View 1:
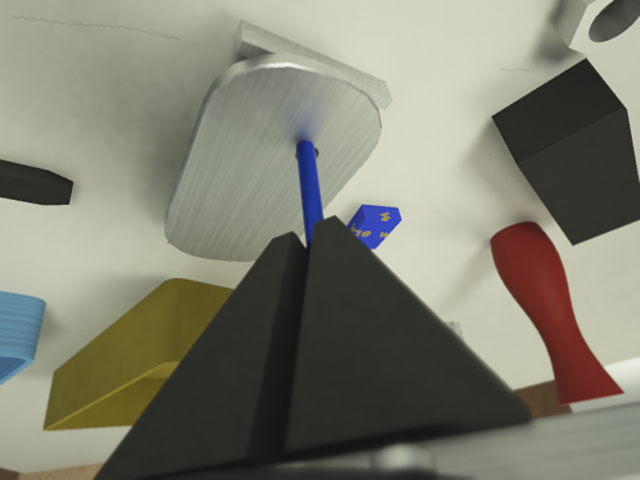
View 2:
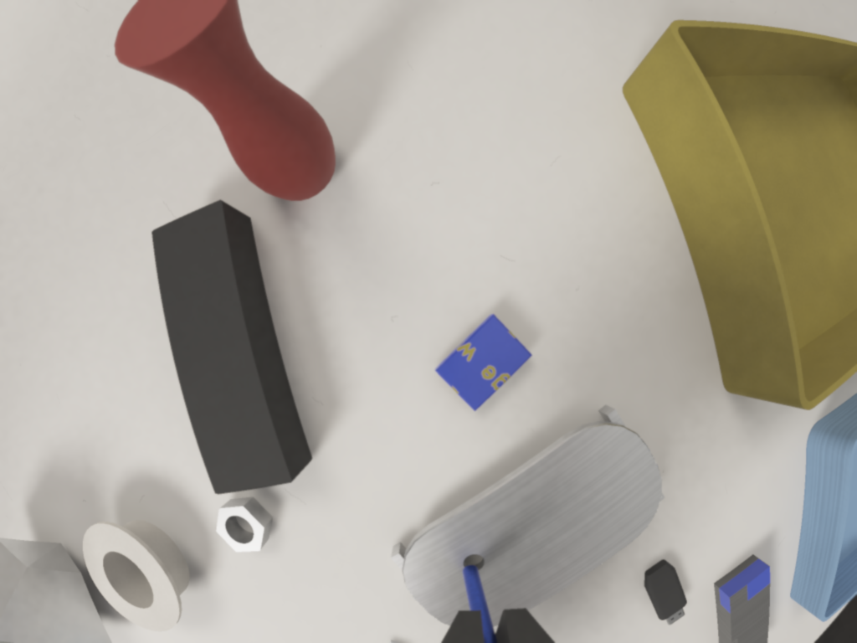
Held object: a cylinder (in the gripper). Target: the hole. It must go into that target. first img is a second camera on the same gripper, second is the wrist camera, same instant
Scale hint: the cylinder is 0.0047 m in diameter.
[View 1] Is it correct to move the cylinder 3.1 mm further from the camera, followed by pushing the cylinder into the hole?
Not yet. Swing the cylinder's back end 2 degrees to the right, pivoting on its leading end. Then make that move, and push it straight in.
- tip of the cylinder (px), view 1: [305, 147]
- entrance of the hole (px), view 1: [307, 154]
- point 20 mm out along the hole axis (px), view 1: [318, 218]
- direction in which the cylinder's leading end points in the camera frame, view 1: [-0.11, -0.87, 0.47]
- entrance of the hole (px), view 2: [473, 562]
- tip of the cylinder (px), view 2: [470, 571]
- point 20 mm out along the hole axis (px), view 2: [480, 603]
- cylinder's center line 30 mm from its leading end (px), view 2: [485, 637]
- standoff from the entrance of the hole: 0.3 mm
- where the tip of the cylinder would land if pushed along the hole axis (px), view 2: [470, 570]
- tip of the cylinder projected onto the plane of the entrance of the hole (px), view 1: [305, 146]
